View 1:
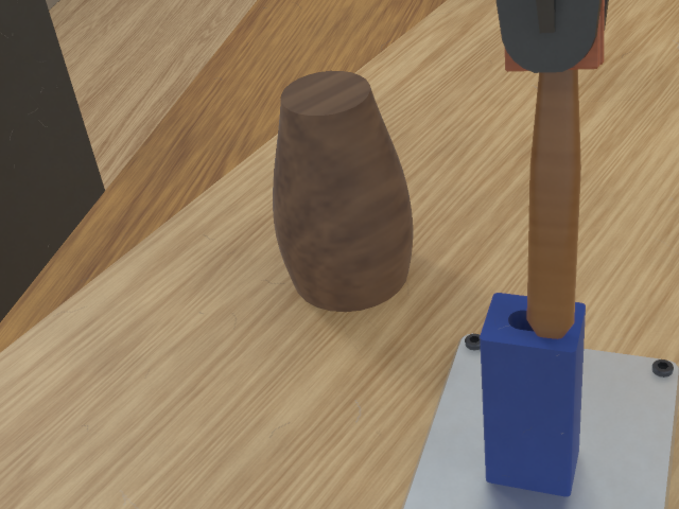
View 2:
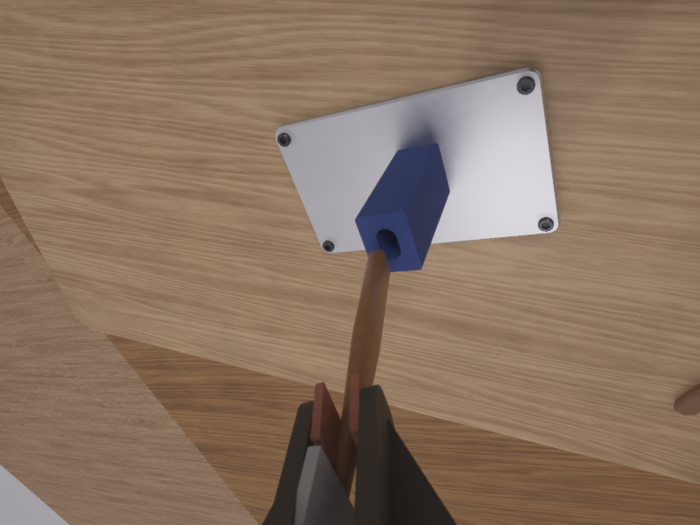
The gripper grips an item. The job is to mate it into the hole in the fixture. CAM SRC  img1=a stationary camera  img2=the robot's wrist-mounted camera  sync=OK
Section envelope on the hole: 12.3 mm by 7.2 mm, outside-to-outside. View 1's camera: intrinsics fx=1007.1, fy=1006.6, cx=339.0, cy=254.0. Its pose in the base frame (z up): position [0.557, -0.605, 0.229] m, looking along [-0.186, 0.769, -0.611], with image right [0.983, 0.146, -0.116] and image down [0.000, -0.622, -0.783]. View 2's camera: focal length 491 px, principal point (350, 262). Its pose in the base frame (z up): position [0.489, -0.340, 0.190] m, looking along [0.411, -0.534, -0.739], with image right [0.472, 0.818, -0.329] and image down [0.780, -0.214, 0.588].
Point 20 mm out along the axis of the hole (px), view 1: (533, 257)
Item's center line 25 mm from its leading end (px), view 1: (552, 241)
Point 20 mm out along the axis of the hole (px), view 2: (371, 280)
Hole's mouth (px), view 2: (388, 244)
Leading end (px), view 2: (380, 257)
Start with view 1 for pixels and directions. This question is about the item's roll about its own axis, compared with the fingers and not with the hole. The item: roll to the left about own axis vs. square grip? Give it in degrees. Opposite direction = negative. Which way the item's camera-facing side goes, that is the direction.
0
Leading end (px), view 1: (549, 334)
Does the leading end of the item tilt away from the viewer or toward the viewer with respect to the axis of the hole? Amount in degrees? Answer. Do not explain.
12° toward
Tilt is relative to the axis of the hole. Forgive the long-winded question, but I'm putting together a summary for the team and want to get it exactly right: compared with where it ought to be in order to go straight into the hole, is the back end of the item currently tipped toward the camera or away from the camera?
Away
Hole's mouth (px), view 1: (533, 321)
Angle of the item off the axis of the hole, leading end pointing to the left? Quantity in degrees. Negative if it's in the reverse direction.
1
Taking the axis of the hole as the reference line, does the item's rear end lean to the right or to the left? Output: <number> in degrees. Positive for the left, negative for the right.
-1
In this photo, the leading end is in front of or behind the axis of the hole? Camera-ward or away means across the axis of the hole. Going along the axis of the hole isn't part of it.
In front
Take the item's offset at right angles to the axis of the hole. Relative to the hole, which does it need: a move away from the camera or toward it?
away
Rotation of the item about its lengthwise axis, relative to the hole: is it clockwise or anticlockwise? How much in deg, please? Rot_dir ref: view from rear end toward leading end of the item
0°
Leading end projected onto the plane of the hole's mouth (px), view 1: (549, 335)
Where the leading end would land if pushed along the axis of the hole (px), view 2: (380, 256)
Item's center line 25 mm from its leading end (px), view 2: (372, 301)
